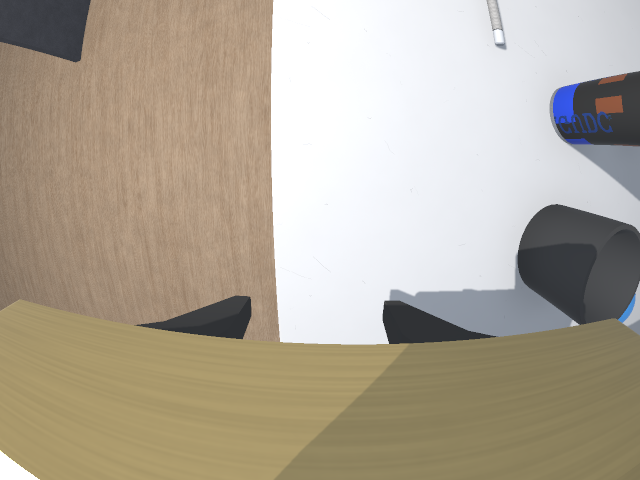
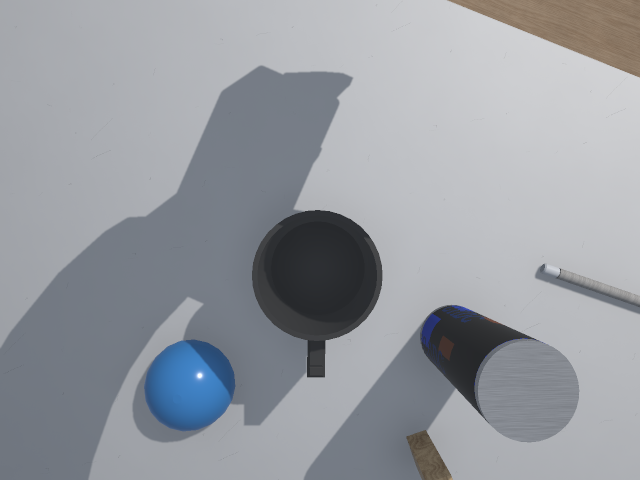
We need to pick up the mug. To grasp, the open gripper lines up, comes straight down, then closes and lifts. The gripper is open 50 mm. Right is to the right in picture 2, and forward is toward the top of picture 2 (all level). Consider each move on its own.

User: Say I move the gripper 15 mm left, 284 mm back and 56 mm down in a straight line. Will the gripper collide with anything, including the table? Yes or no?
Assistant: Yes

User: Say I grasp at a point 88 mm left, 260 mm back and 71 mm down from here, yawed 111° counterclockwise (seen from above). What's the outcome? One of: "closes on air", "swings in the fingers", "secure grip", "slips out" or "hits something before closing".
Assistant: secure grip

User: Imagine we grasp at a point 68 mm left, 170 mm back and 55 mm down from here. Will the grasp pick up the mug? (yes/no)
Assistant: yes
